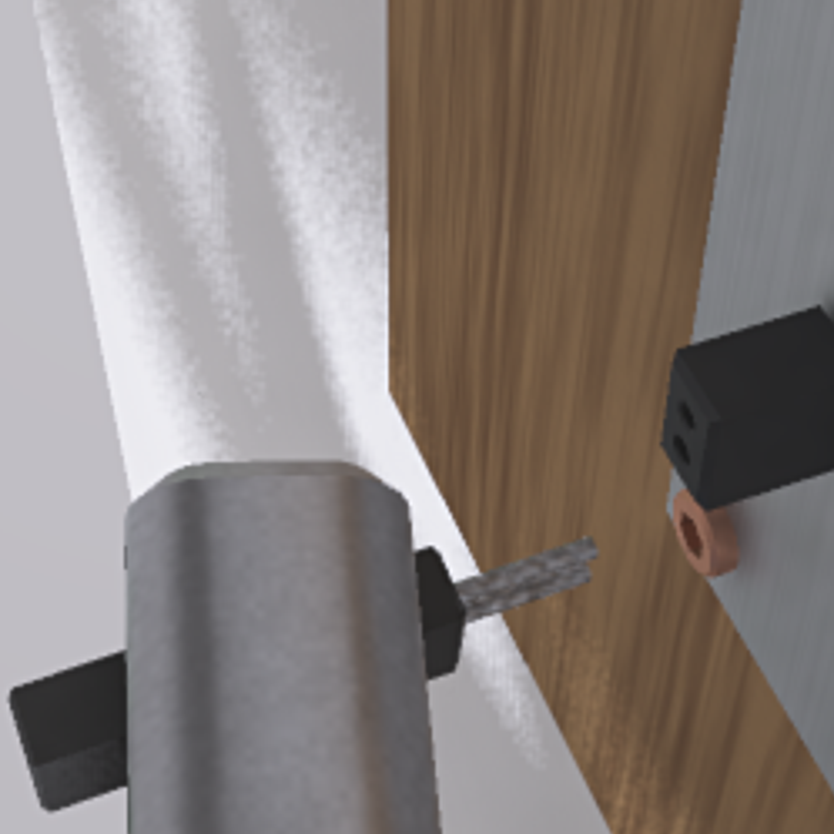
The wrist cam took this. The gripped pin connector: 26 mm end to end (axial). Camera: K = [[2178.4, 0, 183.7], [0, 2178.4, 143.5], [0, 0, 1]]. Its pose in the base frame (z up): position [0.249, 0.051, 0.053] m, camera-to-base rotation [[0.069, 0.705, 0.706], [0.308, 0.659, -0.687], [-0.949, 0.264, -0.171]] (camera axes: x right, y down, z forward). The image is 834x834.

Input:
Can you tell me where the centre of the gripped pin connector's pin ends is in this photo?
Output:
(590, 558)
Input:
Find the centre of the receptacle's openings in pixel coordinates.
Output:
(683, 433)
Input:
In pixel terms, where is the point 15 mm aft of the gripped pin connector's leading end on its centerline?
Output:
(270, 669)
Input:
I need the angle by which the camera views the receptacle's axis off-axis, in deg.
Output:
70.0
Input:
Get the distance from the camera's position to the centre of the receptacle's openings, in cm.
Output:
10.4 cm
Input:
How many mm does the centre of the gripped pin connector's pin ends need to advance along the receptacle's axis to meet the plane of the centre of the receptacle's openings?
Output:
6.8 mm
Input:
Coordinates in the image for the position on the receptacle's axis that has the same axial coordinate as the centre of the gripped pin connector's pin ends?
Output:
(547, 477)
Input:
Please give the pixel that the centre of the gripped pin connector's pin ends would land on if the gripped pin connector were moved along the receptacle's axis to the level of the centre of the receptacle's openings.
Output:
(730, 513)
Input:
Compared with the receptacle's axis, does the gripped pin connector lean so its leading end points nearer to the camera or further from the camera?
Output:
nearer
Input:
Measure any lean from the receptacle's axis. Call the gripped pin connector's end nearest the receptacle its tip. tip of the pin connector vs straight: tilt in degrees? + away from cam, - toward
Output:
-1.7°
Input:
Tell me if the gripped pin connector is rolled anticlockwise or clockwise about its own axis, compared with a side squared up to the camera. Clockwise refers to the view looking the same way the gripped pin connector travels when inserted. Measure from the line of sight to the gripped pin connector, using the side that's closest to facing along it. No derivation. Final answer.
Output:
anticlockwise
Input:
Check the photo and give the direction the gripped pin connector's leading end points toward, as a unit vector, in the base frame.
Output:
[-0.03, 0.00, -1.00]
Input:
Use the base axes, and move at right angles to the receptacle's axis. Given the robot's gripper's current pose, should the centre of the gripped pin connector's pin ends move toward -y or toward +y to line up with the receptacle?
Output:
-y
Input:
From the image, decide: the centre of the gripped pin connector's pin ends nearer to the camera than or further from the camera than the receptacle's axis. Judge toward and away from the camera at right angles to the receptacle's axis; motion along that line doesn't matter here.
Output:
nearer
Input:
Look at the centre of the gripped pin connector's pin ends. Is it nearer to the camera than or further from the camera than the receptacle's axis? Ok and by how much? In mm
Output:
2.2 mm nearer
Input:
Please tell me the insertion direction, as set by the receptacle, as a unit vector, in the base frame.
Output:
[0.00, 0.00, -1.00]
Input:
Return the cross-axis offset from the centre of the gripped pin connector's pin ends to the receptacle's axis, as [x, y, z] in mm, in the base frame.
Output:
[-0.2, -4.5, 0.0]
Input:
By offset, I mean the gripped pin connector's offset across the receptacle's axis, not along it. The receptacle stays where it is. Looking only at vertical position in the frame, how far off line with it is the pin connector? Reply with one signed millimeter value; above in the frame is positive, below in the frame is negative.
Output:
-4.0 mm
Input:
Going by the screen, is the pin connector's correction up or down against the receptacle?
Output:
The correction is up on the screen.
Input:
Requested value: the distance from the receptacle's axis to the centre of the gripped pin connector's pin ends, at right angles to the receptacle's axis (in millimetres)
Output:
4.6
